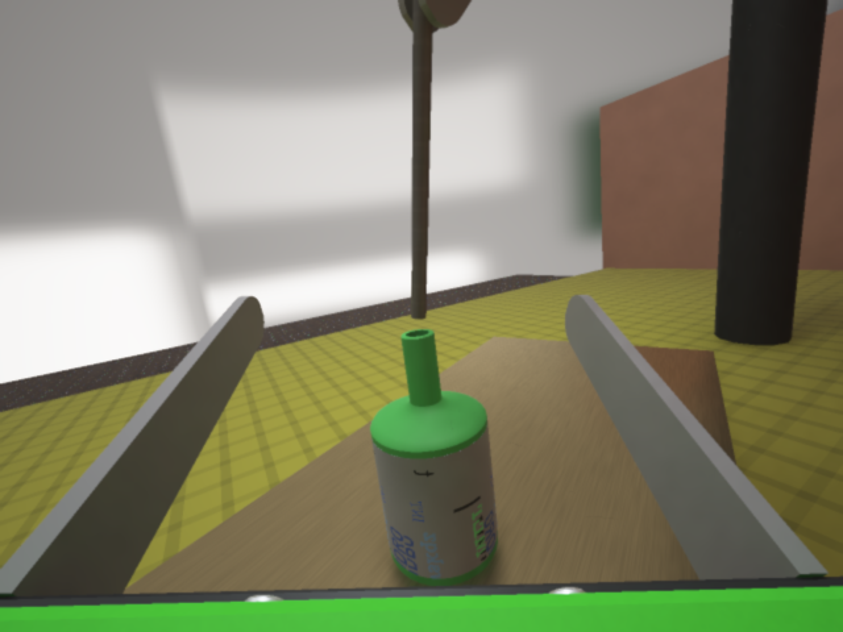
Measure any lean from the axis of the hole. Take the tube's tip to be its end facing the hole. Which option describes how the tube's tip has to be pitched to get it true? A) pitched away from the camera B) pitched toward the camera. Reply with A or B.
B
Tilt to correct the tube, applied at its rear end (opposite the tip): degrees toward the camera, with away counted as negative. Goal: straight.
-10°
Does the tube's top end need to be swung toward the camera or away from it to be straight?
The top end needs to be swung away from the camera.
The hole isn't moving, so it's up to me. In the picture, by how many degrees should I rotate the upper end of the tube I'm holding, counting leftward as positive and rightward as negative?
7°
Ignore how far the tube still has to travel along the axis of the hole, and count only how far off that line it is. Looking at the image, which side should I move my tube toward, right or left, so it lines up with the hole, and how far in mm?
Left, 1.5 mm
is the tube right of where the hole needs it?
yes
